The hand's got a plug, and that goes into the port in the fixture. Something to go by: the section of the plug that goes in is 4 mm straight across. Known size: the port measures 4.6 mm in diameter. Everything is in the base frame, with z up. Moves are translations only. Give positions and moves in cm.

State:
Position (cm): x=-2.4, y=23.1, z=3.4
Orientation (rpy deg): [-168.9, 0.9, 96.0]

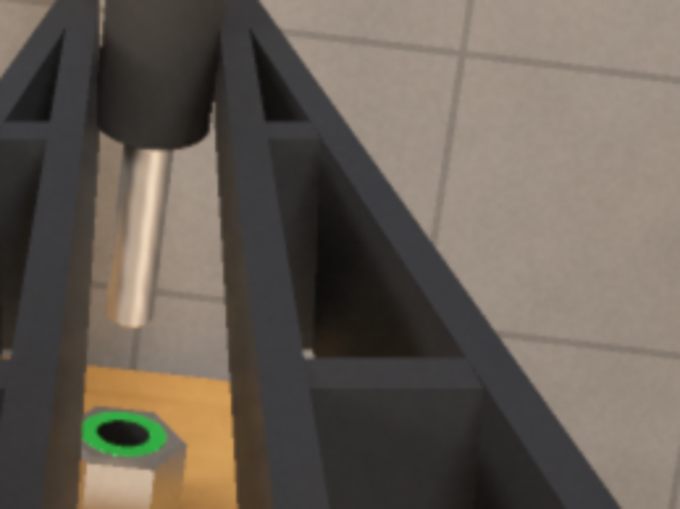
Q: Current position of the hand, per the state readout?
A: x=-2.4, y=23.1, z=3.4
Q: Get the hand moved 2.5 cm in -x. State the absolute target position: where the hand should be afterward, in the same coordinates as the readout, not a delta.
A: x=-4.9, y=23.1, z=3.4
